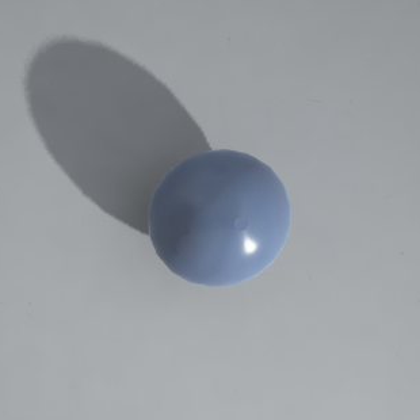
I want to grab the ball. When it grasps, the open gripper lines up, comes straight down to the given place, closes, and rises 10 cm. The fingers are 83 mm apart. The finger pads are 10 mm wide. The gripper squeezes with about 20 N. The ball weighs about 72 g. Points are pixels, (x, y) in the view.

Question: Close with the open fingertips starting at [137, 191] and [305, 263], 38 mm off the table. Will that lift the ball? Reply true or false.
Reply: true
